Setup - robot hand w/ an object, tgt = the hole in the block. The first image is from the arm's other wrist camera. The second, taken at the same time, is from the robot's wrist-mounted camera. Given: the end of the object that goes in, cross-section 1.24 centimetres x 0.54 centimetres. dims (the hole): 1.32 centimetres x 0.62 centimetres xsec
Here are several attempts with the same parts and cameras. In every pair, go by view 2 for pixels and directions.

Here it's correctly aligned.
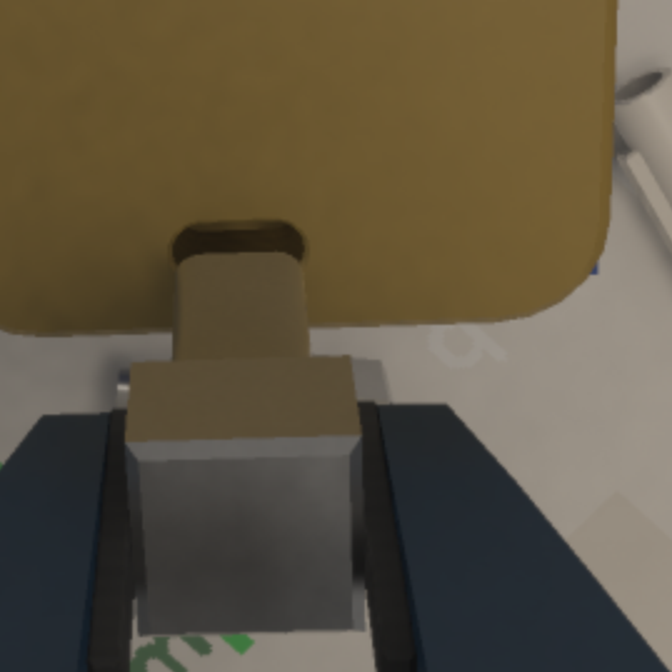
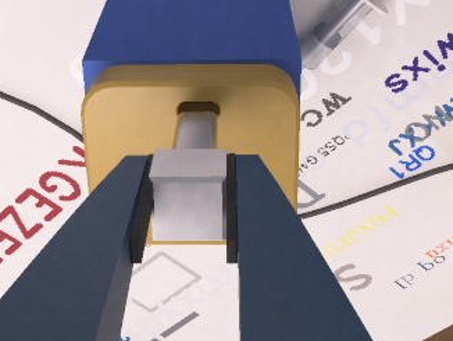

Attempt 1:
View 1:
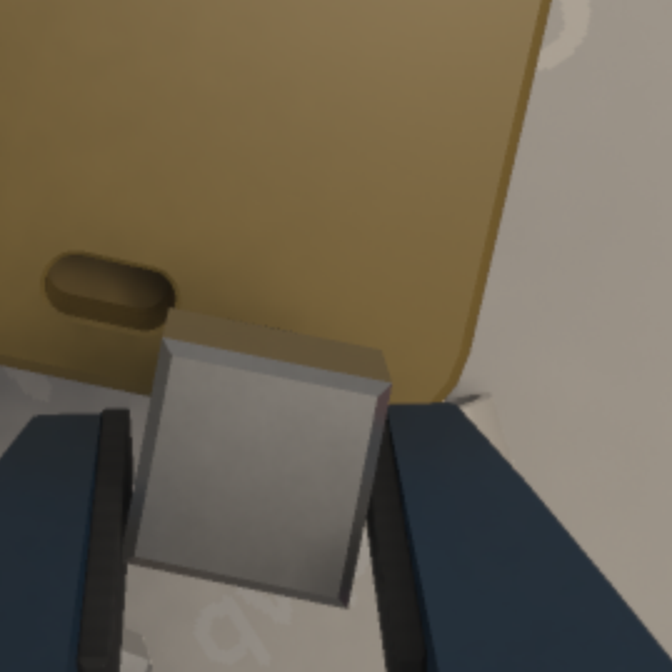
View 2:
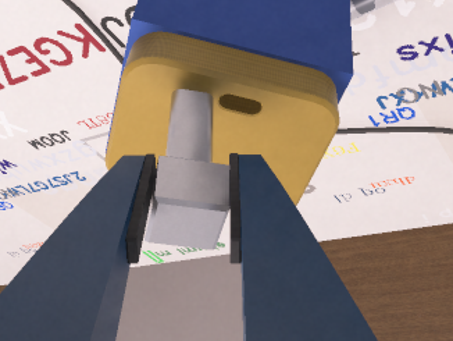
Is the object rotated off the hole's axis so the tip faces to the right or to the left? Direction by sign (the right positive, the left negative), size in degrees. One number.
-5

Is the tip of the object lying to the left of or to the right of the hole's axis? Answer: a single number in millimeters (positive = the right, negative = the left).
-14.4

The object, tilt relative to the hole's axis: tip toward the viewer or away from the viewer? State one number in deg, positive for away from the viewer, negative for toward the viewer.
0

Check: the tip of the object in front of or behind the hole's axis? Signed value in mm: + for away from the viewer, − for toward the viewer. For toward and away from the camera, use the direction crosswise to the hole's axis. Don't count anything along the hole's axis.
-4.1

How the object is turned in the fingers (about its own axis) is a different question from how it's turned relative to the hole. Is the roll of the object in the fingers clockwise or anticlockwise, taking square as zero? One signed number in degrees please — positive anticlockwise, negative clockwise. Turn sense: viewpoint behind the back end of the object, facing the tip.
-13
